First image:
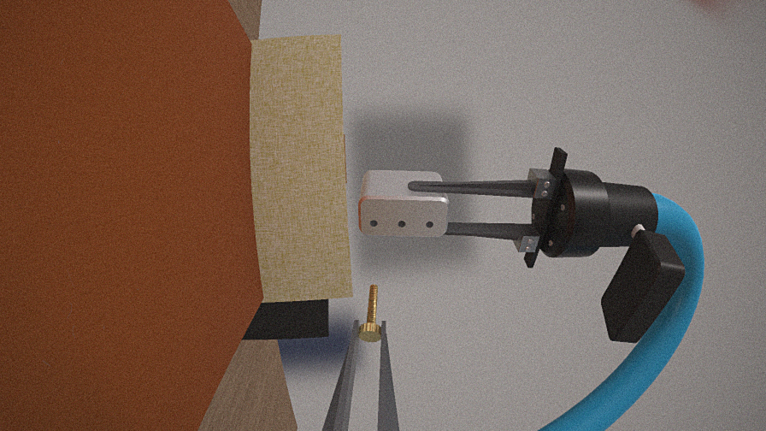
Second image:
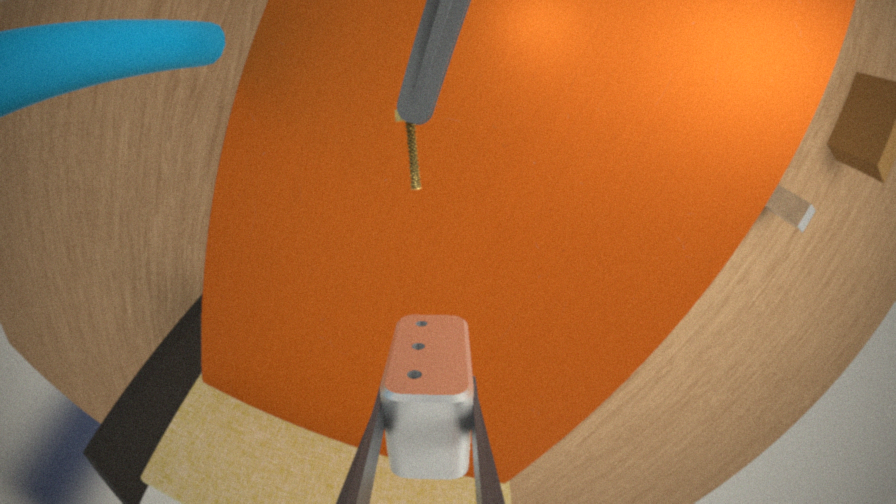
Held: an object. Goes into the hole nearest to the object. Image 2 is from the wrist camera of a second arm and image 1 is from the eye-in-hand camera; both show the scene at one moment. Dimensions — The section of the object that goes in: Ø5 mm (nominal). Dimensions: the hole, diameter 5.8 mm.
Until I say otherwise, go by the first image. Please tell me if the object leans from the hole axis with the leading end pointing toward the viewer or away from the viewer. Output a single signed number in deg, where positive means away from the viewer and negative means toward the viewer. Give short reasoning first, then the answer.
If it were straight, the object would be seen about 45° from end-on
It's seen about 50° from end-on
Its tail end leans 50 - 45 = 5° away from the viewer, so its leading end points toward the viewer
Answer: -5
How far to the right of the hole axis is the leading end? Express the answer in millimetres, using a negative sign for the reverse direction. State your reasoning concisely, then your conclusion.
Leading end at (373, 286), hole at (373, 223)
Gap along the axis ≈ 65.1 mm
Pushed straight in, it lands at (378, 225)
Its miss has a component of 4.4 px to the right
Scale that way ≈ 1.34 px/mm
Offset = 4.4 / 1.34 = 3.3 mm
Answer: +3.3
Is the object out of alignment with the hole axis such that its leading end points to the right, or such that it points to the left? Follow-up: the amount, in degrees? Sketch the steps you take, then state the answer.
Leading end at (373, 286)
30 mm back along its center line: (370, 330)
If it were straight, that would be at (371, 327)
The difference has a component of 0.7 px to the left
At about 1.95 px/mm, that's 0.7 / 1.95 = 0.4 mm
Its tail end leans asin(0.4 / 30) = 1° that way, so its leading end points to the right
Answer: 1° right
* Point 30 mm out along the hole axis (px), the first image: (371, 247)
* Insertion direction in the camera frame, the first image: [0.01, -0.52, 0.86]
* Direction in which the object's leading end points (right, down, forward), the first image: [0.03, -0.60, 0.80]
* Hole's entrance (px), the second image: (421, 323)
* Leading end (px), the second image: (416, 188)
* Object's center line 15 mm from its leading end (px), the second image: (412, 153)
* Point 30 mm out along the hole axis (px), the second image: (420, 265)
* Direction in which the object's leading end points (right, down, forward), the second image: [0.08, 0.96, 0.27]
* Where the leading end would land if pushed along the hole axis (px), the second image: (418, 326)
